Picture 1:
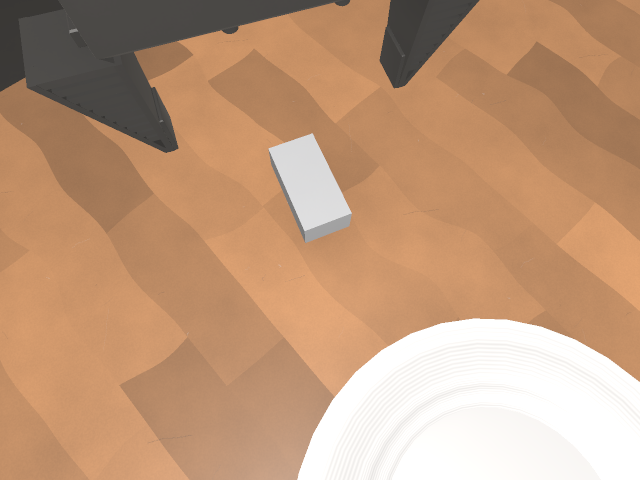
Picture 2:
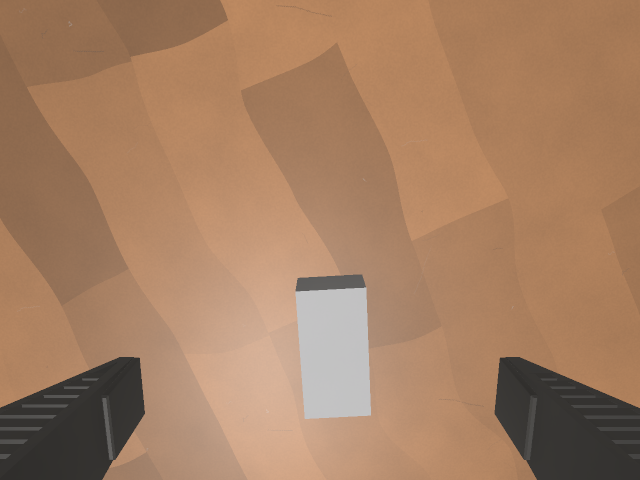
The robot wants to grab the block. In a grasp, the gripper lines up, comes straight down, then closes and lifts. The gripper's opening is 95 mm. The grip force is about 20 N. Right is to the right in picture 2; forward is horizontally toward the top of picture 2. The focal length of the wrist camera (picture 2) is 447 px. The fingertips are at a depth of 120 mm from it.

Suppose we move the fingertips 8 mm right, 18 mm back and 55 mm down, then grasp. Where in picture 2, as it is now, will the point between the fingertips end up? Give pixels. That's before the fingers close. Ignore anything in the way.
(340, 352)

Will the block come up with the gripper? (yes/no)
yes

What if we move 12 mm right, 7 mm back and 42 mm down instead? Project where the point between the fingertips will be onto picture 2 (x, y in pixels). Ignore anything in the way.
(353, 342)

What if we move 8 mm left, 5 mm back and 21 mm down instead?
(293, 362)

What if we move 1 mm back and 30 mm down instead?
(319, 338)

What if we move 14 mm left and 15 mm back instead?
(267, 436)
